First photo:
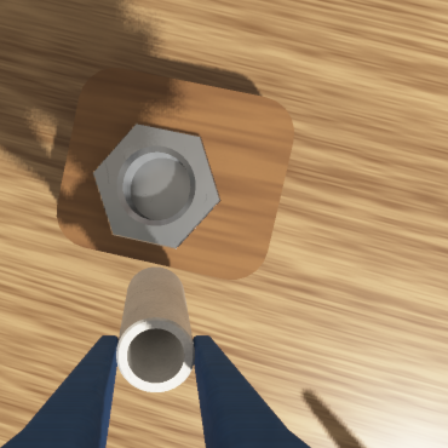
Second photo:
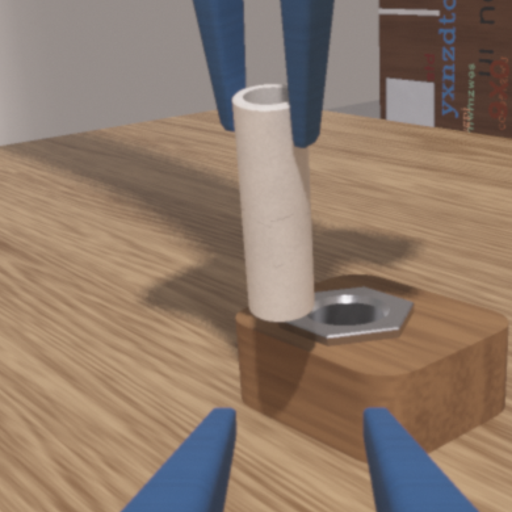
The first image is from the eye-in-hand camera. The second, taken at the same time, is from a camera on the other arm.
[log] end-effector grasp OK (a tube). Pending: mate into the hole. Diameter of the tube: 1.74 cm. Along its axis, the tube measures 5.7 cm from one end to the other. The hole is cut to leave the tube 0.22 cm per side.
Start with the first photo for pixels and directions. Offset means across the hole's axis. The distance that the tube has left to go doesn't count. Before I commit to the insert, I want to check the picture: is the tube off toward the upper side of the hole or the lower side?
It's off toward the lower side in the picture.
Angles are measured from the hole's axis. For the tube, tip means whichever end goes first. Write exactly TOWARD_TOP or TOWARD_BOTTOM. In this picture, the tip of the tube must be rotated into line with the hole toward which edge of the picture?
TOWARD_BOTTOM
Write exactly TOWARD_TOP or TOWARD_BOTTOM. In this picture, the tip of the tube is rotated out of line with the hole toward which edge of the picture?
TOWARD_TOP
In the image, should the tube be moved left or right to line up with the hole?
Left
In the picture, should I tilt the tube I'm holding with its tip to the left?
No
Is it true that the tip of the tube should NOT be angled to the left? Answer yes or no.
yes
